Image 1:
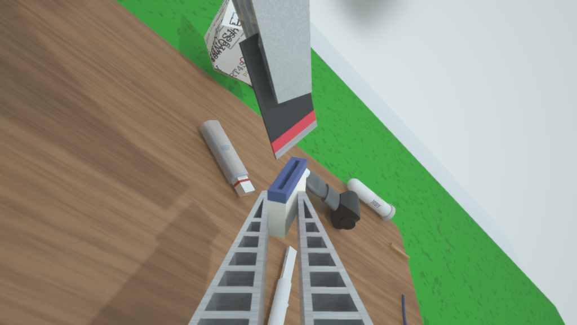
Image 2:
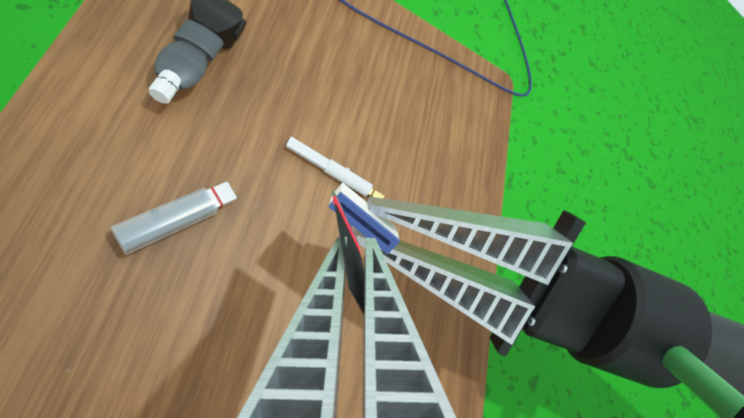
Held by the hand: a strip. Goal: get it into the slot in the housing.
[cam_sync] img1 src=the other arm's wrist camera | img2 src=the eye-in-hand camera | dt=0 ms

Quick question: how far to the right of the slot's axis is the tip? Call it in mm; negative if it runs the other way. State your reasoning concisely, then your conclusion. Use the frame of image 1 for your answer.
Tip at (297, 141), slot at (289, 173)
Gap along the axis ≈ 11.9 mm
Pushed straight in, it lands at (296, 163)
Its miss has a component of 6.3 px to the right
Scale that way ≈ 2.02 px/mm
Offset = 6.3 / 2.02 = 3.1 mm
=> 3.1
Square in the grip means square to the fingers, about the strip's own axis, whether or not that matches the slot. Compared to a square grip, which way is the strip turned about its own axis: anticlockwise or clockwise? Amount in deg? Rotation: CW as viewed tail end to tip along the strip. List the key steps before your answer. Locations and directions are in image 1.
Across its tip, its midline runs from (276, 159) to (316, 125)
Square in the fingers, that would run from (270, 154) to (323, 130)
So it's rolled about 22° anticlockwise
=> anticlockwise, 22°
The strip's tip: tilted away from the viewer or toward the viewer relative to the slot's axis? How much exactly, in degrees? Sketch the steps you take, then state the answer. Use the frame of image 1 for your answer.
If it were straight, the strip would be seen about 68° from end-on
It's seen about 52° from end-on
Its tail end leans 68 - 52 = 16° toward the viewer, so its tip points away from the viewer
=> away, 16°
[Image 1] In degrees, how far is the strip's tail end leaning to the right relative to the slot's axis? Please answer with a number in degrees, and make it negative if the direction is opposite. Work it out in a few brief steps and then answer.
Tip at (297, 141)
20 mm back along its center line: (288, 107)
If it were straight, that would be at (299, 102)
The difference has a component of 10.1 px to the left
At about 2.17 px/mm, that's 10.1 / 2.17 = 4.7 mm
Its tail end leans asin(4.7 / 20) = 14° that way, so its tip points to the right
=> -14
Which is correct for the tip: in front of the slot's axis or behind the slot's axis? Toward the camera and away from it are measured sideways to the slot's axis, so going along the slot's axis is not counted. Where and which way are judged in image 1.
behind
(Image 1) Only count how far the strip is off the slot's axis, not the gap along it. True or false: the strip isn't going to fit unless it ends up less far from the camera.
True
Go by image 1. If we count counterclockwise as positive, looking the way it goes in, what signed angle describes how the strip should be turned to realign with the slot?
29°
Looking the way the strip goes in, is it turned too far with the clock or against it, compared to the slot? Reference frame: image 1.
With it
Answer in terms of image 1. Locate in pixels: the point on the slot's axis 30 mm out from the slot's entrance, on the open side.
(291, 113)
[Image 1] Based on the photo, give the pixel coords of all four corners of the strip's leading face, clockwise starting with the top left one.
(275, 158), (315, 125), (317, 126), (276, 159)
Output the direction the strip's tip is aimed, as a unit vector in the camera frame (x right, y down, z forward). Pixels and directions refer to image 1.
[0.21, 0.73, 0.65]
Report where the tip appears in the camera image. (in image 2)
(345, 216)
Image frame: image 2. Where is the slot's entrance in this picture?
(364, 224)
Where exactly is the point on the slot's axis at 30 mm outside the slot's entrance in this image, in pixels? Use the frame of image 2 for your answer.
(364, 246)
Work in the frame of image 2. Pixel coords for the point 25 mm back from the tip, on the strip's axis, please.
(352, 253)
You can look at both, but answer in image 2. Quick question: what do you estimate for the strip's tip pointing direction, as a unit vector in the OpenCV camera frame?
[-0.17, -0.56, 0.81]
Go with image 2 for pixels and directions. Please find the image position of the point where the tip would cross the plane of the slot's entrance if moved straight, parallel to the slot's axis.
(346, 209)
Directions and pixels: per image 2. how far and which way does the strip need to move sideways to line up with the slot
9.0 mm right
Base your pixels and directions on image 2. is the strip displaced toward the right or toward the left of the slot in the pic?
toward the left
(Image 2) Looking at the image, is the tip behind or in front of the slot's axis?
in front
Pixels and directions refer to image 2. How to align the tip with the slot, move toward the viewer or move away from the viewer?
away
